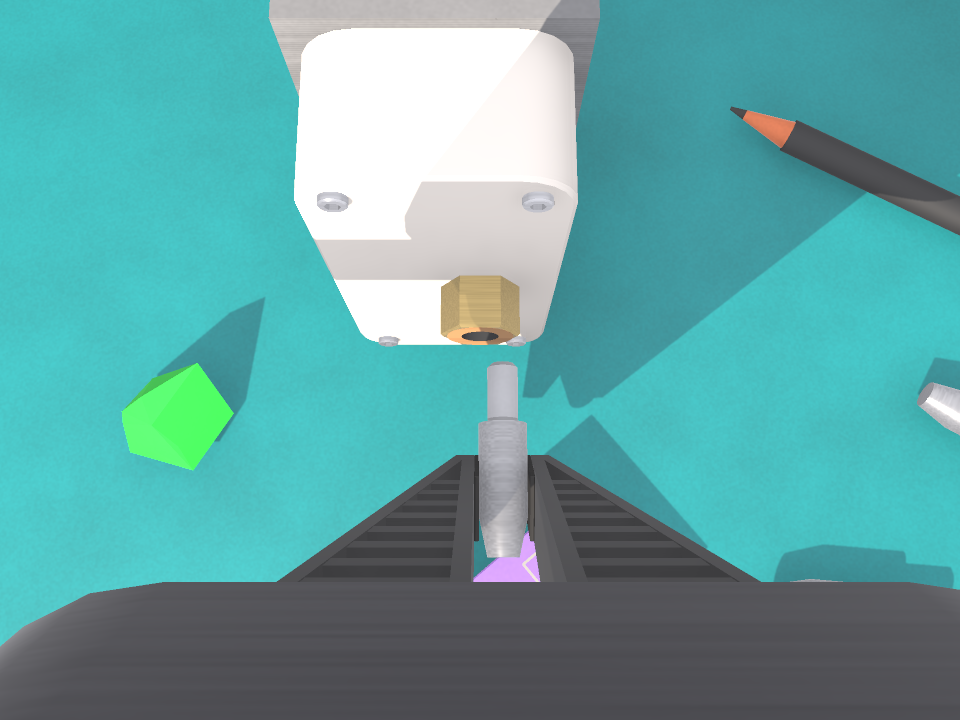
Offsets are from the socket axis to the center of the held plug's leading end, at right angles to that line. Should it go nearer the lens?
Yes
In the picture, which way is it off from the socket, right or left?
right
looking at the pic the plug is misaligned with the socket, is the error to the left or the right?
to the right
